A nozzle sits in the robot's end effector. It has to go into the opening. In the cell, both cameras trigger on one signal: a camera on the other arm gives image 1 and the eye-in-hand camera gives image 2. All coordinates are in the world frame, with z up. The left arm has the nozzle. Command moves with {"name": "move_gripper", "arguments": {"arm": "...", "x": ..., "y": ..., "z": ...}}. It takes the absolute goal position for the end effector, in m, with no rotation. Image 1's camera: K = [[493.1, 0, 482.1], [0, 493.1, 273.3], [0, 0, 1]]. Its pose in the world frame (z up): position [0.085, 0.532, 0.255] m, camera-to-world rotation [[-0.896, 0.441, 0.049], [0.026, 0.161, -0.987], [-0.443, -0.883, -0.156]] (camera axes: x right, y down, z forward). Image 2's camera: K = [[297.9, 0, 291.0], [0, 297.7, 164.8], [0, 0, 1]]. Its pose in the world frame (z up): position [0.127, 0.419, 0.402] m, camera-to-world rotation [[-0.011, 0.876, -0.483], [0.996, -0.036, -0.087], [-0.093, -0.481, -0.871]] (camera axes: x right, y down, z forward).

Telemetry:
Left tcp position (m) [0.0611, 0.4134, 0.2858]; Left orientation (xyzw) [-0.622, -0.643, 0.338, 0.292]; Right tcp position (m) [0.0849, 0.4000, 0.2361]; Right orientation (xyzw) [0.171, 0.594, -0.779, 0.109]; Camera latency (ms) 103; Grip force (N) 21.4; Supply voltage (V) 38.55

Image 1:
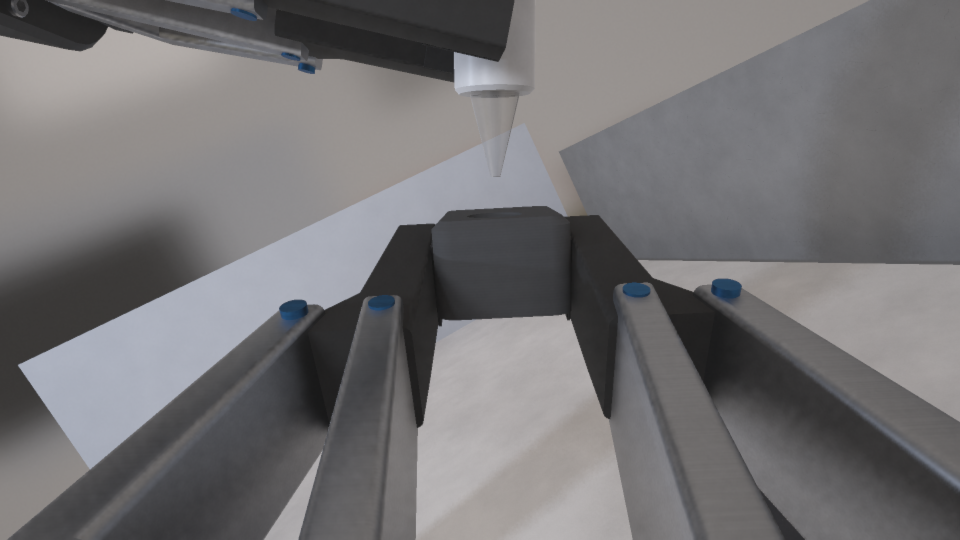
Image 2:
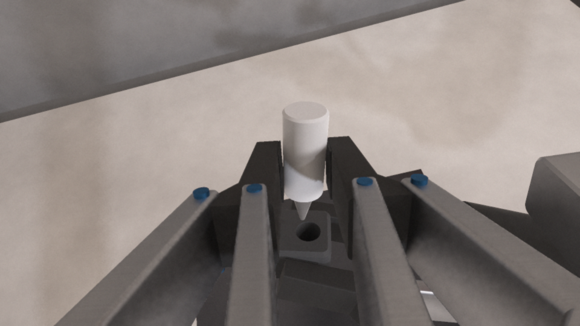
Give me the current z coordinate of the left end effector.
0.2858 m

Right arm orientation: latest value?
[0.171, 0.594, -0.779, 0.109]
